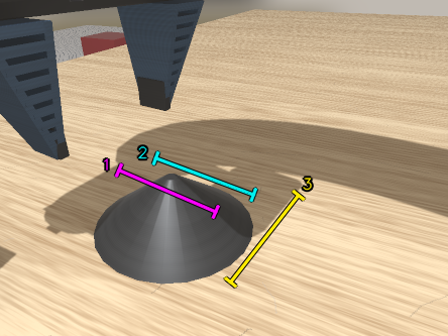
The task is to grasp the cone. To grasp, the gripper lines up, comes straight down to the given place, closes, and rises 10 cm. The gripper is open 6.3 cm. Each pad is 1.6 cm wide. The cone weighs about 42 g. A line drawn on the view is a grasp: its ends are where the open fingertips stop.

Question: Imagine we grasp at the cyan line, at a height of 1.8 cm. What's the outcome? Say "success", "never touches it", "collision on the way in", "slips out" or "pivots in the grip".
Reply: slips out
